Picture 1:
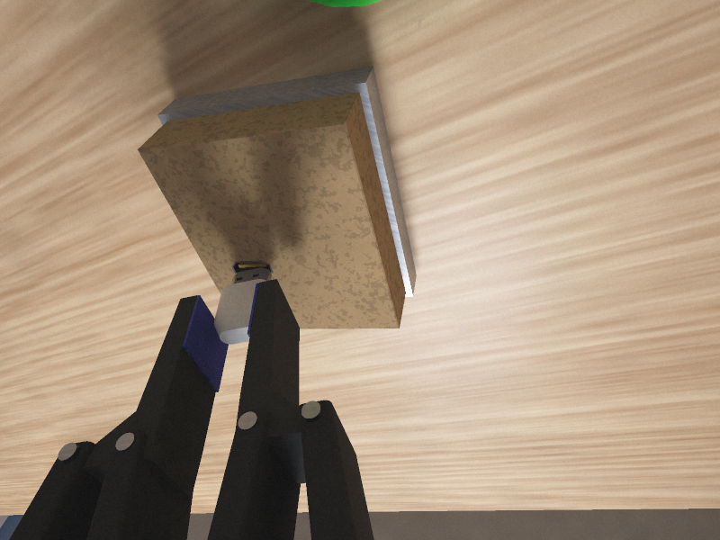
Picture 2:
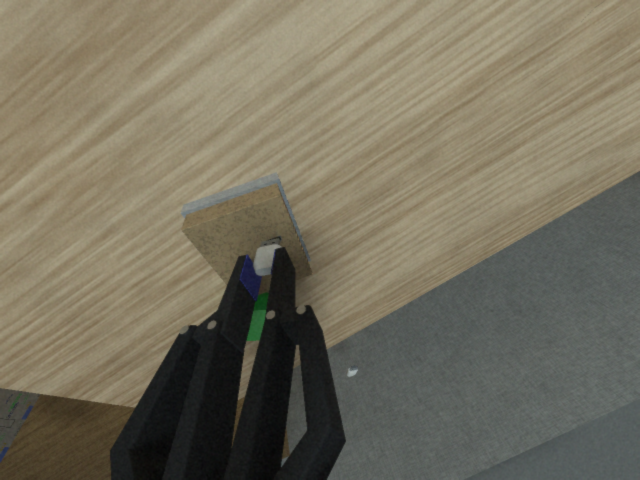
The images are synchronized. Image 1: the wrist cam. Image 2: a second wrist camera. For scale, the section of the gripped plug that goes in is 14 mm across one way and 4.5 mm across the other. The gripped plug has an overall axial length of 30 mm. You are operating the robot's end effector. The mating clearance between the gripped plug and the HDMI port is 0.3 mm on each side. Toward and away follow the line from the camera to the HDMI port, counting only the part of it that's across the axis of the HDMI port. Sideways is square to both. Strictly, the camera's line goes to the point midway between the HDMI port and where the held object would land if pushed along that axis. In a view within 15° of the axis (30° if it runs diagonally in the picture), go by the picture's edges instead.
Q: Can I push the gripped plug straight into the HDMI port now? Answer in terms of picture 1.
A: Not yet. Tilt the gripped plug's back end 11° left and 9° away from the camera, pivoting on its tip. Shift the gripped plug 0.12 cm left and 0.12 cm towards the camera. Then guide it straight in.
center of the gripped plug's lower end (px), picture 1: (251, 273)
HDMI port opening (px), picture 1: (251, 267)
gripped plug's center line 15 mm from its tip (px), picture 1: (246, 302)
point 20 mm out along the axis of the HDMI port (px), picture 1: (230, 306)
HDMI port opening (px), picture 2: (272, 242)
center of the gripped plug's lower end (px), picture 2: (271, 241)
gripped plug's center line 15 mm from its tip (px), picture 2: (268, 255)
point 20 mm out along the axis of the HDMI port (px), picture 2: (275, 259)
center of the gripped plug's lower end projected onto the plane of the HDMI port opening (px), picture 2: (271, 240)
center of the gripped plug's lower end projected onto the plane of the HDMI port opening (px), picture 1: (253, 270)
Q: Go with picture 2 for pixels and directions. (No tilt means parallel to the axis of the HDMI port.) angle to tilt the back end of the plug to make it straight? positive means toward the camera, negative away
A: +3°
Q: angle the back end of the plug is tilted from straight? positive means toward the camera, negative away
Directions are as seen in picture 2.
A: -3°
